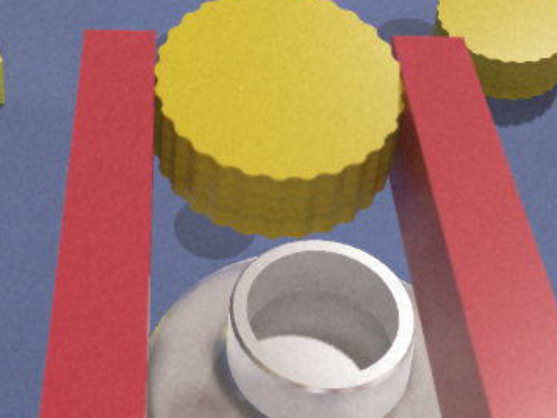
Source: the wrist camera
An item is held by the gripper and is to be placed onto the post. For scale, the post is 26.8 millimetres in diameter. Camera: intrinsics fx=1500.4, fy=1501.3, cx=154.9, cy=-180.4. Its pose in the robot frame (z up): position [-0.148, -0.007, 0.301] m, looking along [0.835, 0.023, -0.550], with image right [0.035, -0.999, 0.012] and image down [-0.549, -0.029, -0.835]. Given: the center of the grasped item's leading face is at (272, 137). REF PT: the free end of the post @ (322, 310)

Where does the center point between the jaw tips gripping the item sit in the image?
(270, 89)
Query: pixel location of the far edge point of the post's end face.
(327, 241)
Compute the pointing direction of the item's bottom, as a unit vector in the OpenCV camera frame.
[-0.03, 0.78, 0.62]
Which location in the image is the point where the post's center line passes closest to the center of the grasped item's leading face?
(342, 138)
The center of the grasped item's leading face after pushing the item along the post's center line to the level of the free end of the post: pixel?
(259, 310)
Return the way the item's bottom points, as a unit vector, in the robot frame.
[0.09, 0.02, -1.00]
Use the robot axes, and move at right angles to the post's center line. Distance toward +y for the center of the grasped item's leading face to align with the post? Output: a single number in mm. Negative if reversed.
-9.1
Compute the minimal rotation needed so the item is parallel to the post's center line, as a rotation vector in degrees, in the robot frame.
[-1, 5, 0]
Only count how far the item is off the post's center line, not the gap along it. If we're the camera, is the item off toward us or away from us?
toward us
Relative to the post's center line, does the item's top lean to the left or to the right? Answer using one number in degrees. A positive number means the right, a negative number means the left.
2
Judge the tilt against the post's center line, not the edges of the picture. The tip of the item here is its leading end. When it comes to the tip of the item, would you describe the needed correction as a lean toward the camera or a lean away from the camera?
Toward
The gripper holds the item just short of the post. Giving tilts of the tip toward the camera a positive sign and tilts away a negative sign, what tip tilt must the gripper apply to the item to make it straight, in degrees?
+5°
